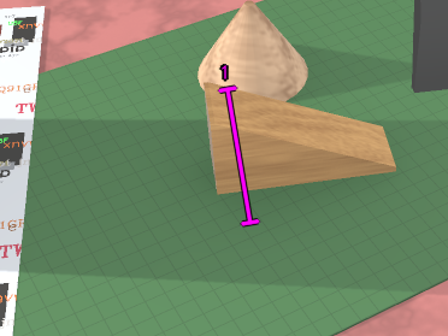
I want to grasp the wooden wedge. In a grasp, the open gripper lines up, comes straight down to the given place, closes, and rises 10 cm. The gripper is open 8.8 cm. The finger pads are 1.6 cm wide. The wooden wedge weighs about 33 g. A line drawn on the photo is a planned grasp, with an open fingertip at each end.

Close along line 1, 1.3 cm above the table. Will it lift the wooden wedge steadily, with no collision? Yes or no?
Yes
